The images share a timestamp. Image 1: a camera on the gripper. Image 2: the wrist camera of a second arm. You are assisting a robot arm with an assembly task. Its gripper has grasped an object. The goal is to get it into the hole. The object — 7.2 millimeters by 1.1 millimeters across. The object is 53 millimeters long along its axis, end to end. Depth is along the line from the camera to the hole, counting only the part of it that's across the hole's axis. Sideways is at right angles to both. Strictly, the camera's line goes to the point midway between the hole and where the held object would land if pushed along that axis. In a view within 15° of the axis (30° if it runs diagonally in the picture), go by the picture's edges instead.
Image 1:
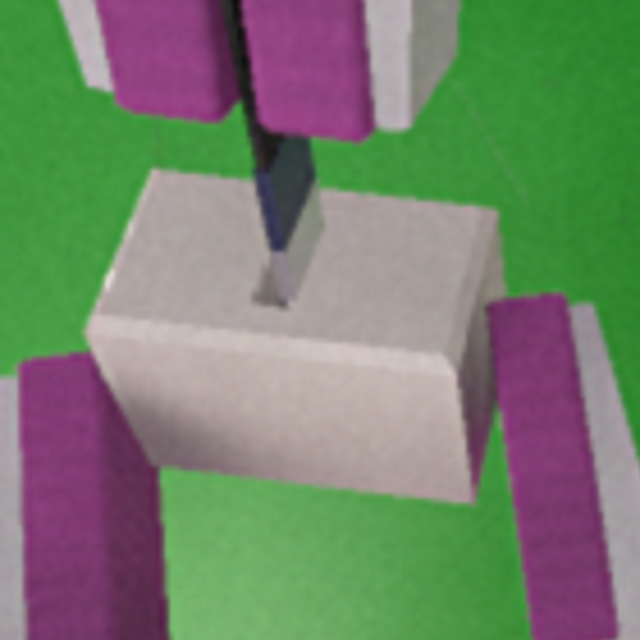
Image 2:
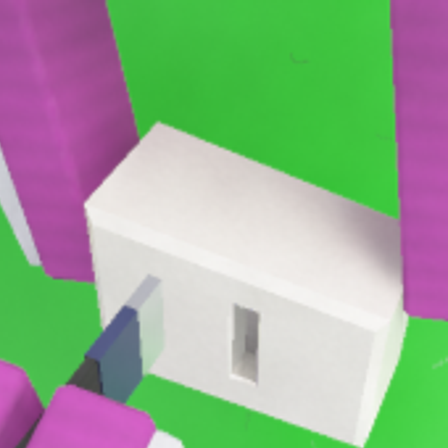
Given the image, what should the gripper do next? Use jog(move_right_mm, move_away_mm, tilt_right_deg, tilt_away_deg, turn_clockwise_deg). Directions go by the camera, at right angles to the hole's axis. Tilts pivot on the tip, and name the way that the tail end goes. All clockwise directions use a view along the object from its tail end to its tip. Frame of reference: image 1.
jog(-1.1, 8.7, -3, -1, -2)
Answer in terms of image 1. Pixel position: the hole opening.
x=285, y=261
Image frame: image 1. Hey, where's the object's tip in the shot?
x=302, y=261
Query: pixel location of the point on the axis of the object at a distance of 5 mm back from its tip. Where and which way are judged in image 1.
x=290, y=200
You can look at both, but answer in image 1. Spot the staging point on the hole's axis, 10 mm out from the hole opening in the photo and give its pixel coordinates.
x=255, y=148
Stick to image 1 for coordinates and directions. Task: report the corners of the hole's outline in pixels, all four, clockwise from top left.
x=283, y=218, x=314, y=222, x=287, y=305, x=254, y=301
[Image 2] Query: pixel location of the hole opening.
x=243, y=346
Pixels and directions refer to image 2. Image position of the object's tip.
x=156, y=312
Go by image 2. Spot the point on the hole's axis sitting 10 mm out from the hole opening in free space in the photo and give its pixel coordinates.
x=203, y=415
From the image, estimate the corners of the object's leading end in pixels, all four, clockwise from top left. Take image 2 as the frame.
x=148, y=273, x=161, y=279, x=164, y=348, x=152, y=342
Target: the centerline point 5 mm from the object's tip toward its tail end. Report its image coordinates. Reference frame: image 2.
x=128, y=351
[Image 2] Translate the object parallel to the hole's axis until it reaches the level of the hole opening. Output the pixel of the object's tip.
x=193, y=260
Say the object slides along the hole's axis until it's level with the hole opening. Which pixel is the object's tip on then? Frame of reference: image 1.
x=323, y=344
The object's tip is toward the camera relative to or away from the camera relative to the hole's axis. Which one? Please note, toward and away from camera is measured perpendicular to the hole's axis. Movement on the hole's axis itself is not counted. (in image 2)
Toward
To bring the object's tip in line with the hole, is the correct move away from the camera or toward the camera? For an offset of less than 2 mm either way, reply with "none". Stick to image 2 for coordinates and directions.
Away
